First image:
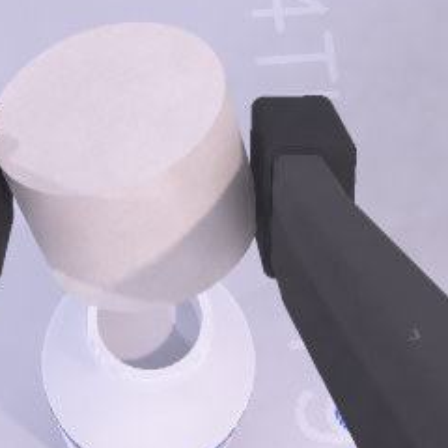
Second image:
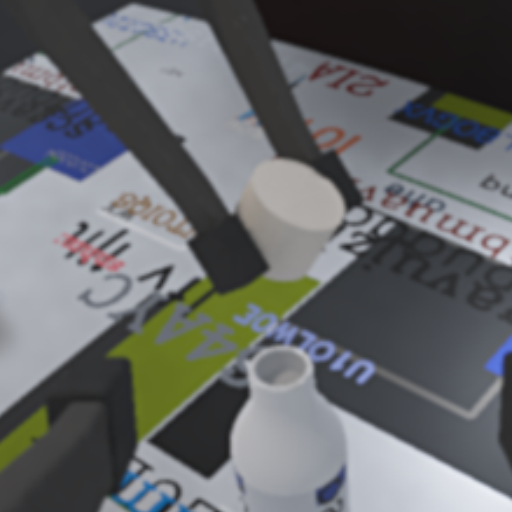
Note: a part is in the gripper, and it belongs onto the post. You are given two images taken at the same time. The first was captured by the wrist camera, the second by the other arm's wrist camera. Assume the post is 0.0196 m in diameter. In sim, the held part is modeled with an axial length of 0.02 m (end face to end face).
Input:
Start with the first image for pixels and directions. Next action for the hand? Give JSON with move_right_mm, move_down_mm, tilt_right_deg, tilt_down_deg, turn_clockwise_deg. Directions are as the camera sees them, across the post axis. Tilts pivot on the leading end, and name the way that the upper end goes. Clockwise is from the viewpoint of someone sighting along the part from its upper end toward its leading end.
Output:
{"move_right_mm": 0.0, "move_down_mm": 0.7, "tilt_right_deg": 15, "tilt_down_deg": 24, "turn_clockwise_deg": 0}

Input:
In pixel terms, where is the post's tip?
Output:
(149, 317)

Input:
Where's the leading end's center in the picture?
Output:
(151, 223)

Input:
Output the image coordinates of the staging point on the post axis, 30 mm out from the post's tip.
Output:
(150, 266)

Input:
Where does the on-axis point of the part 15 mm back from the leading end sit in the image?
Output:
(117, 135)

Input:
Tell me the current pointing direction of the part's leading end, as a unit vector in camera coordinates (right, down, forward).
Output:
[0.25, 0.66, 0.70]

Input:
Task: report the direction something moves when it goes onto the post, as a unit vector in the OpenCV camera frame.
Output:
[0.00, 0.32, 0.95]

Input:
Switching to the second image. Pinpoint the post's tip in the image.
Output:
(280, 367)

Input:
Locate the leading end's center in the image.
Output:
(268, 245)

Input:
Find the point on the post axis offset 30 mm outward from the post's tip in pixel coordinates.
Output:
(272, 291)

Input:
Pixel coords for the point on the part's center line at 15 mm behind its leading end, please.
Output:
(291, 206)

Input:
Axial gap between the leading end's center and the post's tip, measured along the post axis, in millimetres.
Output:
47 mm

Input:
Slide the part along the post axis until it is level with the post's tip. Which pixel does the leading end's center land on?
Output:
(282, 368)

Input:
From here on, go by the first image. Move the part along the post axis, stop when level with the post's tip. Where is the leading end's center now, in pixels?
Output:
(149, 313)
